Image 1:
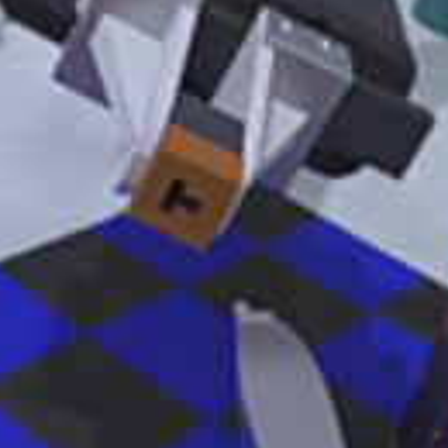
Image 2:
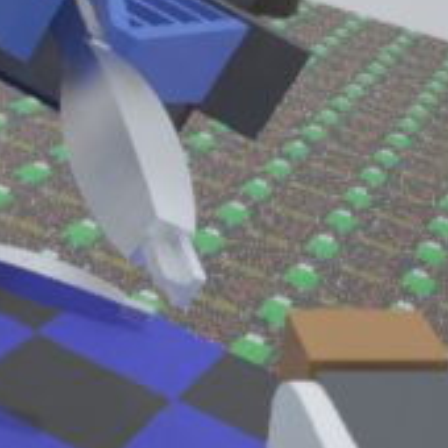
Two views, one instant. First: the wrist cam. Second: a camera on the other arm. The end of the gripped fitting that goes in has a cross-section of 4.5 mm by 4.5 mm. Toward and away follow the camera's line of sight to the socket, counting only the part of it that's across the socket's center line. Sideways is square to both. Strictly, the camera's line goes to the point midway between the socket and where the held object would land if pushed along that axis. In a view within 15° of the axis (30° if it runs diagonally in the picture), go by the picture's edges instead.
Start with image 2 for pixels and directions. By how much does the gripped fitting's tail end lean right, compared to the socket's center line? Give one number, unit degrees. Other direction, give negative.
-1
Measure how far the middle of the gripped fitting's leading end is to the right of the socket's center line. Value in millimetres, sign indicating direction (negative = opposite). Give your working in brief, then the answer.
Tip at (177, 288), socket at (343, 362)
Gap along the axis ≈ 17.8 mm
Pushed straight in, it lands at (209, 384)
Its miss has a component of 131.7 px left
Scale that way ≈ 10.84 px/mm
Offset = 131.7 / 10.84 = 12.1 mm
Final answer: -12.1
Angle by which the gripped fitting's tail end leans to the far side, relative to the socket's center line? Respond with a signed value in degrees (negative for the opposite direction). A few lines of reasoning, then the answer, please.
Tip at (177, 288)
50 mm back along its center line: (91, 70)
If it were straight, that would be at (118, 112)
The difference has a component of 49.9 px to the near side
At about 6.49 px/mm, that's 49.9 / 6.49 = 7.7 mm
Its tail end leans asin(7.7 / 50) = 9° that way, so its tip points to the far side
Final answer: -9
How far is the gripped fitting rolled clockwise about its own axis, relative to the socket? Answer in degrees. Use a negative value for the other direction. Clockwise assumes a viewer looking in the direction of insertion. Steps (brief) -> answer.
Across its tip, its midline runs from (165, 303) to (189, 273)
Matched to the socket, that would run from (175, 305) to (179, 271)
So it's rolled about 28° counterclockwise
Final answer: -28
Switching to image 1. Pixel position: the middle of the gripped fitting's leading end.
(253, 317)
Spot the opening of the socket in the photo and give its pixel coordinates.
(183, 200)
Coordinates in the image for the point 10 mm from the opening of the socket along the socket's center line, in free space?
(177, 233)
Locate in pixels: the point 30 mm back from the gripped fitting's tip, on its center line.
(288, 442)
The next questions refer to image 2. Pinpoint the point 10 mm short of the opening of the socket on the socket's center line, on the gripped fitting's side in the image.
(314, 306)
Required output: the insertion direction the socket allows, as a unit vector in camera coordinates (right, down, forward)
[0.00, 0.39, -0.92]
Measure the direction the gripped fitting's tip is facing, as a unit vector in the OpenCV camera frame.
[0.09, 0.51, -0.86]
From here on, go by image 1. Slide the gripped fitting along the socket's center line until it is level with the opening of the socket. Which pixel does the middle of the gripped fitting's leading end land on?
(255, 251)
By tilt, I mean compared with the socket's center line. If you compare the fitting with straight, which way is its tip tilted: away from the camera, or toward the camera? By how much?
Away from the camera, 5 degrees
